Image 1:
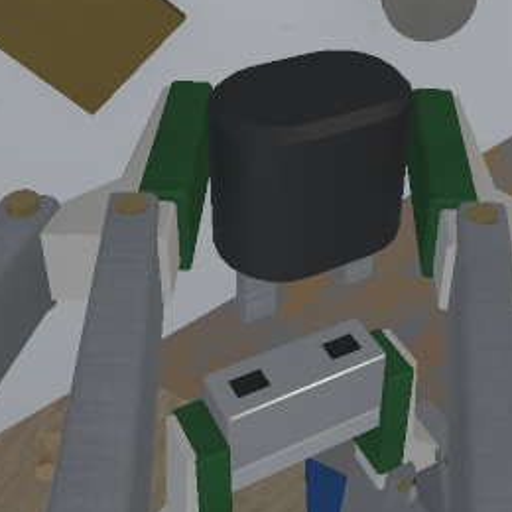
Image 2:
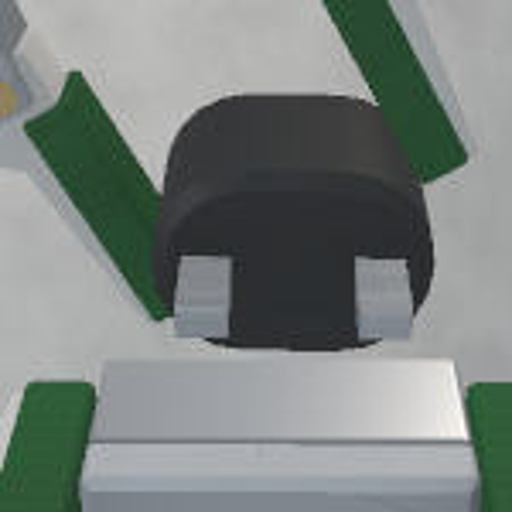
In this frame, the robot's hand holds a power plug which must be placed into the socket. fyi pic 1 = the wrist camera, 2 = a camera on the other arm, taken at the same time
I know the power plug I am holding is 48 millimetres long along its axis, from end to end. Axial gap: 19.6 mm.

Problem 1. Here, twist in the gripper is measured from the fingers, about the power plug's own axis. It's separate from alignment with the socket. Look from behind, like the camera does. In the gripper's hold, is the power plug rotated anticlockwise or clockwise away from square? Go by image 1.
It's rotated anticlockwise by 30.1 degrees.
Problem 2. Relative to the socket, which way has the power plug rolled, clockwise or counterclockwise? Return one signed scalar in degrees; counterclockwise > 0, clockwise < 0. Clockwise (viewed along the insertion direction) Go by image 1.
0.5
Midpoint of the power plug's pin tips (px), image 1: [305, 294]
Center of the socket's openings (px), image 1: [296, 364]
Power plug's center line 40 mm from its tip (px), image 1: [311, 124]
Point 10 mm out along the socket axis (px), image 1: [297, 330]
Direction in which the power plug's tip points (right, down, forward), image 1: [-0.04, 0.84, 0.54]
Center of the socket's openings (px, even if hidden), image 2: [280, 412]
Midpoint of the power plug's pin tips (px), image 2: [293, 325]
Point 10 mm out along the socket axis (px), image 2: [280, 367]
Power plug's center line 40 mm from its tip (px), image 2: [292, 195]
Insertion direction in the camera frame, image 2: [-0.01, 0.54, -0.84]
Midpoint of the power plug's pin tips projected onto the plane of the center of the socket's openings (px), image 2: [294, 408]
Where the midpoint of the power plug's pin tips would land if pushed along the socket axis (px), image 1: [303, 363]
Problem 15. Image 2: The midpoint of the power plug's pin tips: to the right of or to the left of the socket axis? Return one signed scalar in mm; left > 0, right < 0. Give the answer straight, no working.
-1.5
